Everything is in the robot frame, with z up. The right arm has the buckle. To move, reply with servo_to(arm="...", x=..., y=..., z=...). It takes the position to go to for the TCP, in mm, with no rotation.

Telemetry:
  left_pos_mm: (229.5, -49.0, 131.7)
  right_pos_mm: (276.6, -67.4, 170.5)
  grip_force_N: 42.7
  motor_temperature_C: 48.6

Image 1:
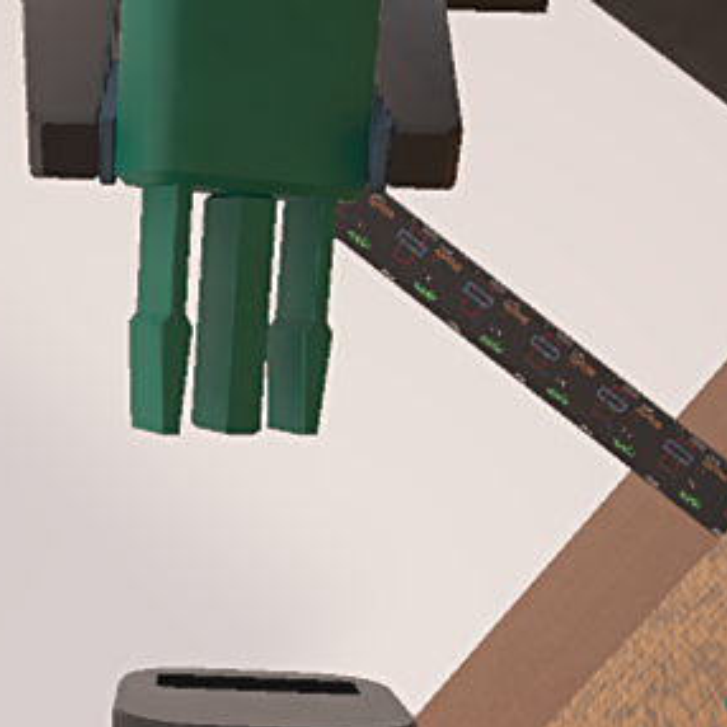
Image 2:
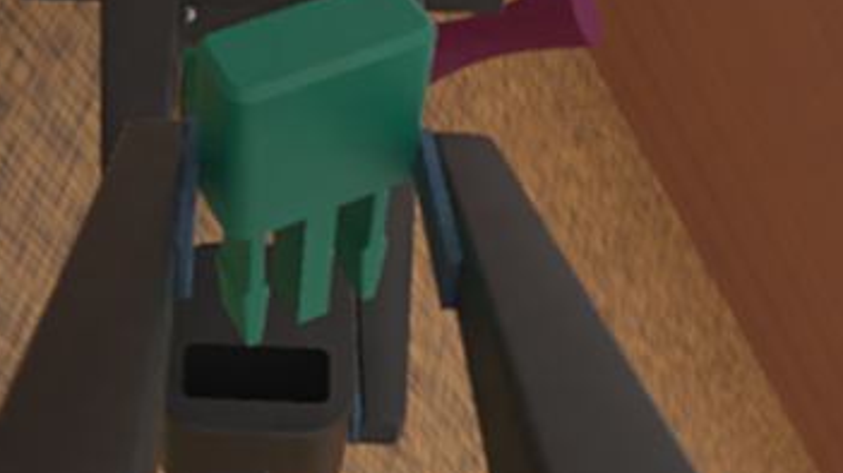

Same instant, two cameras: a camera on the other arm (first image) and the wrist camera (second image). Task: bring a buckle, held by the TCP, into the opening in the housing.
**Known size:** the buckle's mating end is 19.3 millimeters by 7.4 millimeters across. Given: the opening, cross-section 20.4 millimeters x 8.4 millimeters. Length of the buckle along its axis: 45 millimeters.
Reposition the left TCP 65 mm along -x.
servo_to(arm="left", x=164.5, y=-49.0, z=131.7)
